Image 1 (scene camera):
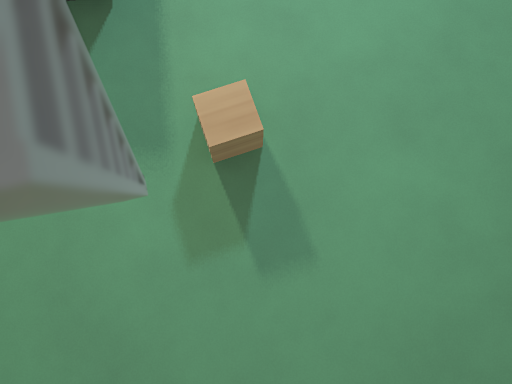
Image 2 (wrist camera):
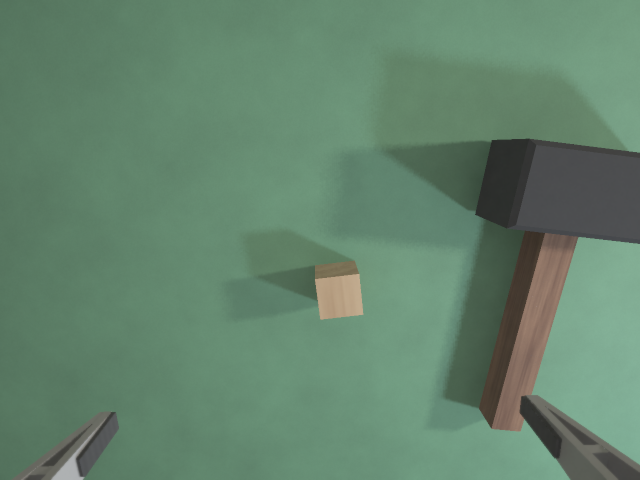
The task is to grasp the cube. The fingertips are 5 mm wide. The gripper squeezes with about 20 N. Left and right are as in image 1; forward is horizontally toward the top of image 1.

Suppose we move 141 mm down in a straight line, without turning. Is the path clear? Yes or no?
Yes
